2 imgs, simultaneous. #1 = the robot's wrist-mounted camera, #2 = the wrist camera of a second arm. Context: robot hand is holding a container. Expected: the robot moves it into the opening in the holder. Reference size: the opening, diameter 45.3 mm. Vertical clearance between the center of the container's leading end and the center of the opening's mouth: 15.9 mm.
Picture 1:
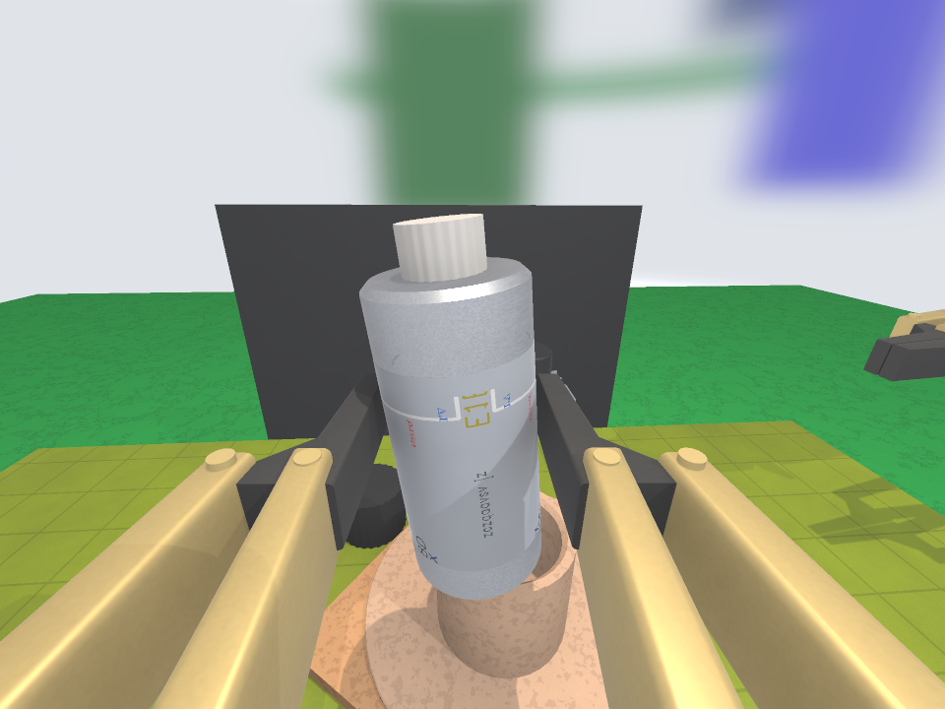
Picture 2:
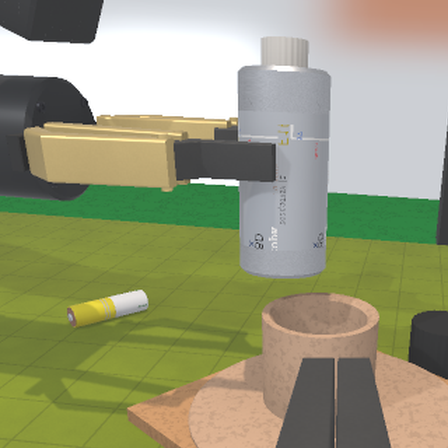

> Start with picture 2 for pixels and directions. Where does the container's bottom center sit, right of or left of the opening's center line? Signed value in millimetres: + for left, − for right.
18.5

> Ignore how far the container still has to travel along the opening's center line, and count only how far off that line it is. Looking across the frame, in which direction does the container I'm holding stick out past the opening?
To the left.

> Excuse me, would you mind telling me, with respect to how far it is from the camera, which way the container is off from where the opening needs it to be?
Too far from the camera

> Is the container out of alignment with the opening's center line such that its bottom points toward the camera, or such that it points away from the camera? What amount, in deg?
toward, 6 degrees

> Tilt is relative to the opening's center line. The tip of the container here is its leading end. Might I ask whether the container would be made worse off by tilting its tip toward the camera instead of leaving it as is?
Yes
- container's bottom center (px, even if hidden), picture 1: (478, 543)
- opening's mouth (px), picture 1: (504, 528)
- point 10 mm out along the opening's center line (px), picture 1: (505, 509)
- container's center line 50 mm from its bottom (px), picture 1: (462, 415)
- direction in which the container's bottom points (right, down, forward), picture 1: [0.10, 0.91, 0.40]
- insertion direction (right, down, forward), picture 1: [0.00, 0.92, 0.38]
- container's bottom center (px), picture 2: (283, 269)
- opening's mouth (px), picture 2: (320, 313)
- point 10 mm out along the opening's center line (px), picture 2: (321, 293)
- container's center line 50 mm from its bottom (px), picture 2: (283, 164)
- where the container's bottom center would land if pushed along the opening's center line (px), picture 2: (283, 300)
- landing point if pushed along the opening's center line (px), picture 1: (478, 577)

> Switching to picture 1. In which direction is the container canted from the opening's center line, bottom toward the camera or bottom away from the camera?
away

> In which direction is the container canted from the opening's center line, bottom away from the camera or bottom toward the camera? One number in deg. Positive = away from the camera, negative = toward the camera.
2
